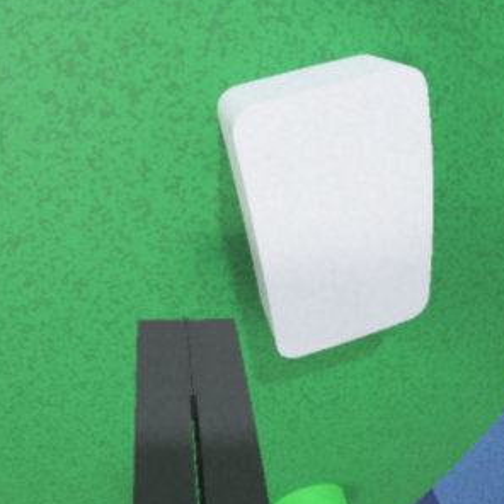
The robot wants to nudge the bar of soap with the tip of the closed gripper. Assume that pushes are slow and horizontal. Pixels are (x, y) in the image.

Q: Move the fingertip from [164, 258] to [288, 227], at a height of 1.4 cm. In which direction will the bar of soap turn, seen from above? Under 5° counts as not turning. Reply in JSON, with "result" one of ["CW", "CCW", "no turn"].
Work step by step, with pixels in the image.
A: In the image, it goes mostly right.
The center of mass is at [336, 212].
The push's line passes through the center of mass.
Pushing right, through the center of mass, slides it with almost no turn.
Answer: {"result": "no turn"}
